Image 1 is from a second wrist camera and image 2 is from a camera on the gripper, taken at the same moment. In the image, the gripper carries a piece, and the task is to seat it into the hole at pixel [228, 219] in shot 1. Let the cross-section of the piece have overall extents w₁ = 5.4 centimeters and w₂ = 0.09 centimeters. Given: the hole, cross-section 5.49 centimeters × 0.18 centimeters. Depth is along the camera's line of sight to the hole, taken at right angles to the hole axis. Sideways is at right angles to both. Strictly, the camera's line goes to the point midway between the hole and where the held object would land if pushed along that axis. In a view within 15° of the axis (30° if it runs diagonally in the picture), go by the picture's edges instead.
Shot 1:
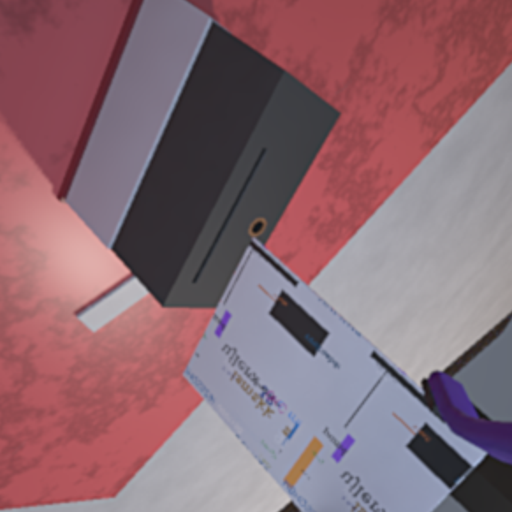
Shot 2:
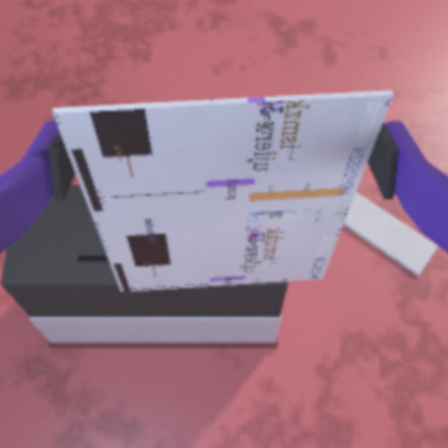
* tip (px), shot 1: [216, 310]
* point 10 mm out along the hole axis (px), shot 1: [245, 235]
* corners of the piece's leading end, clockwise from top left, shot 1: [250, 241], [252, 241], [186, 370], [184, 371]
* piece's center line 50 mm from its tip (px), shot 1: [324, 422]
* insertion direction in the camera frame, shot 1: [-0.68, -0.64, 0.36]
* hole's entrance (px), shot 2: [163, 258]
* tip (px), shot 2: [222, 283]
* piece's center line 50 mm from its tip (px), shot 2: [223, 201]
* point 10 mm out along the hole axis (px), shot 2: [161, 246]
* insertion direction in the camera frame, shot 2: [0.00, 0.51, 0.86]
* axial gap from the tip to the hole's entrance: 28.8 mm
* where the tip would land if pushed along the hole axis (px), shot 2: [222, 313]
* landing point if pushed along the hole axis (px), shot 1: [165, 257]

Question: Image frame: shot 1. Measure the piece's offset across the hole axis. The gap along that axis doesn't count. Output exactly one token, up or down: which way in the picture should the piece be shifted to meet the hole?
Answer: up

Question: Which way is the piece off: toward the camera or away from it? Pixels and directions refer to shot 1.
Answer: Toward the camera, 8.3 mm.

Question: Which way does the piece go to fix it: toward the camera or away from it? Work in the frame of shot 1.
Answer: Away from the camera, 8.3 mm.

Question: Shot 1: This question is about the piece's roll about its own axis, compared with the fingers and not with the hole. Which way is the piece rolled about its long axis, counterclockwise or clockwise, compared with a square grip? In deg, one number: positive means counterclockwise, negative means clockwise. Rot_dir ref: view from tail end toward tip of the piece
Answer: +3.9

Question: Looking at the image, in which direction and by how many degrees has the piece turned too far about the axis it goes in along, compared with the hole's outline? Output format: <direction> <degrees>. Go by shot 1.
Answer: counterclockwise 3.9

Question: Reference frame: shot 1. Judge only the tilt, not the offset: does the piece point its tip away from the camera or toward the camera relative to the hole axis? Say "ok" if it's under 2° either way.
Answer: ok

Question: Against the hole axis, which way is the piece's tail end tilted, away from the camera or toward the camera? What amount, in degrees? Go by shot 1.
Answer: away, 1.3°

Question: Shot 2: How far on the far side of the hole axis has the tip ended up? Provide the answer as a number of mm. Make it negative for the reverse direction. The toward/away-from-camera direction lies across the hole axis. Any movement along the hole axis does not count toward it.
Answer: -20.3

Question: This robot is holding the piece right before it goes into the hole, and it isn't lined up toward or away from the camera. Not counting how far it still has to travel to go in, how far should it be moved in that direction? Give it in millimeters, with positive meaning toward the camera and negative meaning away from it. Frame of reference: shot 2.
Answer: -20.3 mm
